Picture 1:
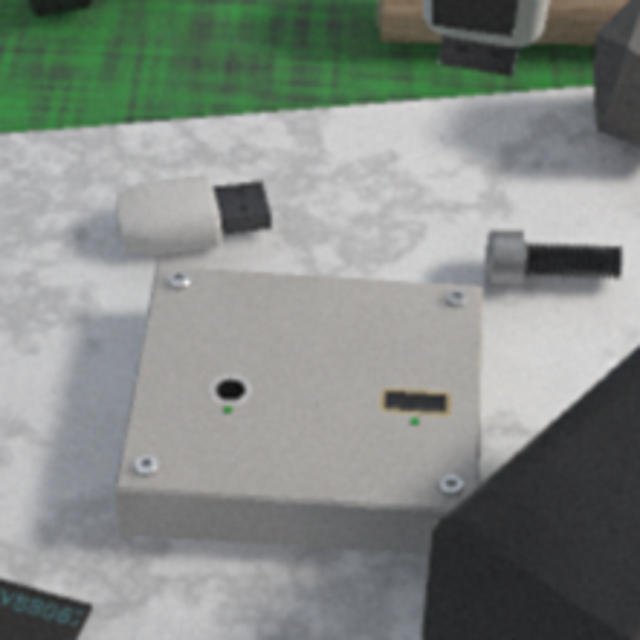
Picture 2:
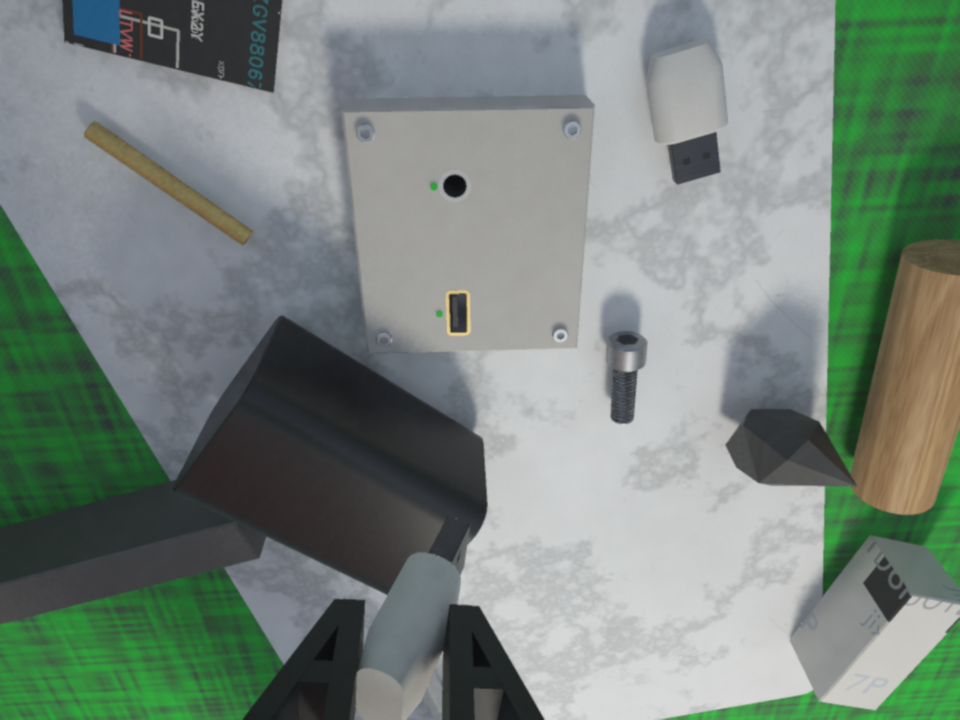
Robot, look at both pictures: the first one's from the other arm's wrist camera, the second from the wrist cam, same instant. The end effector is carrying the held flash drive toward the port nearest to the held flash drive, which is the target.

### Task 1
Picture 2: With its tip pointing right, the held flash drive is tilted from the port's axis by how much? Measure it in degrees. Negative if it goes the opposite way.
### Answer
20.3
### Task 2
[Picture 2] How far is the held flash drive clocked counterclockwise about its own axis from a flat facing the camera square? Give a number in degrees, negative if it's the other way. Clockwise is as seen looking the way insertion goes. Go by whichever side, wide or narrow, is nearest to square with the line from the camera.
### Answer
12.9
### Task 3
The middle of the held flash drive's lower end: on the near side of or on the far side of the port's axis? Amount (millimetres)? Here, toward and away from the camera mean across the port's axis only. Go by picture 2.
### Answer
5 mm to the far side
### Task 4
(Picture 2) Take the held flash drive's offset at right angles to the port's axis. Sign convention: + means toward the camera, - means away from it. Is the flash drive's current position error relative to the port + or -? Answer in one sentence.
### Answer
The error is -.
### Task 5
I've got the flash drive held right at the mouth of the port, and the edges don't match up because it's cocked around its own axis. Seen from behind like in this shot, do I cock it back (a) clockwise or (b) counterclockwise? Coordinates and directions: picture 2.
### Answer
b
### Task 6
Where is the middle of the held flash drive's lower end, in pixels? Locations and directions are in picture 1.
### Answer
(478, 60)
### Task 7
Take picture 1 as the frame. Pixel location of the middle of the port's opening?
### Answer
(415, 402)
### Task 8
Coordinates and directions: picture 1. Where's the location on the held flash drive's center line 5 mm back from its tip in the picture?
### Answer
(480, 42)
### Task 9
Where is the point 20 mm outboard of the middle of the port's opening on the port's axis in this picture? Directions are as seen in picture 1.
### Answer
(422, 330)
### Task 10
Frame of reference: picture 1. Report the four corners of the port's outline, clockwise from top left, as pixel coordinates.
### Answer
(384, 390), (448, 394), (447, 413), (383, 409)
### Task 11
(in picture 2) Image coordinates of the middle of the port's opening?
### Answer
(458, 313)
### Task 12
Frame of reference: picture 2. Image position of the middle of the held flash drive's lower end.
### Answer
(456, 541)
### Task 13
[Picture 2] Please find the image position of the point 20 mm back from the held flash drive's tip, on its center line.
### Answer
(414, 627)
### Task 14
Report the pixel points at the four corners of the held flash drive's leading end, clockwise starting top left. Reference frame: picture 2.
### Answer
(447, 514), (471, 522), (464, 567), (442, 559)
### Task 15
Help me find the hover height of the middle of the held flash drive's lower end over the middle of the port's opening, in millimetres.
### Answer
83
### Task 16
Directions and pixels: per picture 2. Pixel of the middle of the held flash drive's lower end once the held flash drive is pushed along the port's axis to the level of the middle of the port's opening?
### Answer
(454, 329)
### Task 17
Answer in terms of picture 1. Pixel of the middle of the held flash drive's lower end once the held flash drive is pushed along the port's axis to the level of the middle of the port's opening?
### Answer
(442, 408)
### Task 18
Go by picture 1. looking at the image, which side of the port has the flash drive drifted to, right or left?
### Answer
right
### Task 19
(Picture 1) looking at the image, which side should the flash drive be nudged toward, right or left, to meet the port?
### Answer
left
